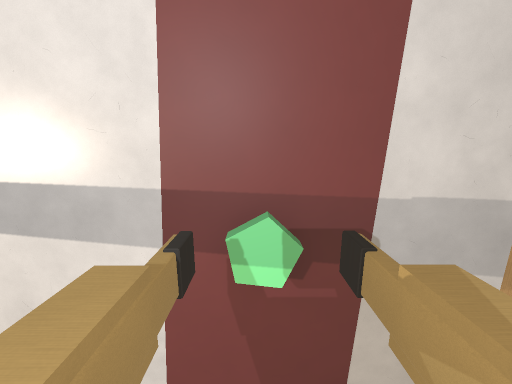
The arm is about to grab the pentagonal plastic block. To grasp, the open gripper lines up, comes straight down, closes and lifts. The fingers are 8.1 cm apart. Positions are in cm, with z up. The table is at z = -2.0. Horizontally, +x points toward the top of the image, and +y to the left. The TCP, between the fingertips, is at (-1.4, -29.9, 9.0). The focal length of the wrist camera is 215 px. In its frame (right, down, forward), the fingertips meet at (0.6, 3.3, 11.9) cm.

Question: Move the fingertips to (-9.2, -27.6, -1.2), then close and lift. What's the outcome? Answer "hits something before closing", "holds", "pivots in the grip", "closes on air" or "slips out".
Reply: hits something before closing

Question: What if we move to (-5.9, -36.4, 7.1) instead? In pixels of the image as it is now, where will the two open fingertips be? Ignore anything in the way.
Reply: (300, 298) and (418, 298)

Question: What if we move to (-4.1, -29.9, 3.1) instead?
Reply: (215, 248) and (310, 247)

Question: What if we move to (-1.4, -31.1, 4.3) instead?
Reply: (226, 223) and (331, 223)
